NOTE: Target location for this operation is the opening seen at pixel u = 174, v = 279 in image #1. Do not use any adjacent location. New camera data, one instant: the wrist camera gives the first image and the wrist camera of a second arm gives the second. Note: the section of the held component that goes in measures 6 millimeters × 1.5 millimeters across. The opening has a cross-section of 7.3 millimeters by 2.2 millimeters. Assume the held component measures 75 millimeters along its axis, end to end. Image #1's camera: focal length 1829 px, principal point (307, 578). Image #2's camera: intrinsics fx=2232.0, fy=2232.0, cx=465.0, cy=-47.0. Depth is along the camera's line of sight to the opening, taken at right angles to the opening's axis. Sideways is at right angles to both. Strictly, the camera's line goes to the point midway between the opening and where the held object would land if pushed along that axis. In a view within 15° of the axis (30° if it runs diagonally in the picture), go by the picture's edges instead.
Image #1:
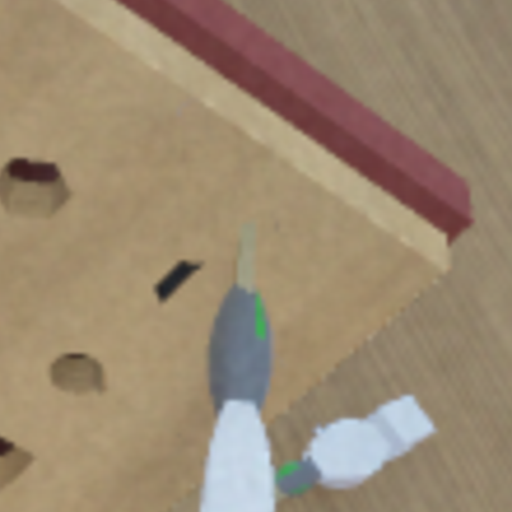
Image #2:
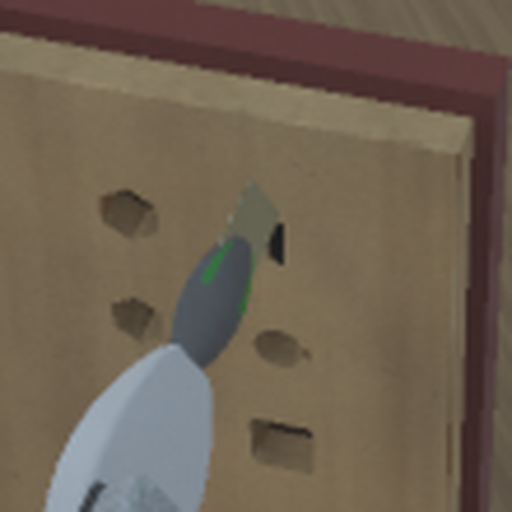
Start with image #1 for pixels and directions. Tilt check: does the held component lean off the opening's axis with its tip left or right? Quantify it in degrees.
Right, 3 degrees

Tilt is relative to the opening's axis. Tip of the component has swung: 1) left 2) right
2

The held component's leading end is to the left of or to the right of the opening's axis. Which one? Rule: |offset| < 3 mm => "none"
Right

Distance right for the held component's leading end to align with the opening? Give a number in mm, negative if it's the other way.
-7

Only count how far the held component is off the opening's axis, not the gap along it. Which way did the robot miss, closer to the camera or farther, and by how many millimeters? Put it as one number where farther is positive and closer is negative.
-9 mm

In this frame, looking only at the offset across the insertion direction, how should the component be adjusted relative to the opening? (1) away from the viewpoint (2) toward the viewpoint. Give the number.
1

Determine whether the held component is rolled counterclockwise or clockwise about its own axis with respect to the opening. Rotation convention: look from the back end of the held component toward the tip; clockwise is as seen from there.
Counterclockwise
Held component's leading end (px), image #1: (245, 240)
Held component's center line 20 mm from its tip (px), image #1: (238, 383)
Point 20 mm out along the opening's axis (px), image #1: (171, 410)
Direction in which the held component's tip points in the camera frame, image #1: [0.01, -0.79, 0.62]
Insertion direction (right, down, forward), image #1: [-0.03, -0.76, 0.65]
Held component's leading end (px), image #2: (261, 196)
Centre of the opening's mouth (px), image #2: (275, 243)
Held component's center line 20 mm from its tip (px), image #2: (201, 327)
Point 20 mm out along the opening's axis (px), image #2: (219, 364)
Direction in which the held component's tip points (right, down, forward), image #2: [0.25, -0.62, 0.75]
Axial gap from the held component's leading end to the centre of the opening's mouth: 5 mm
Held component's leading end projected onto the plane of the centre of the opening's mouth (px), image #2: (273, 170)
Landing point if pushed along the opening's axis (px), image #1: (245, 212)
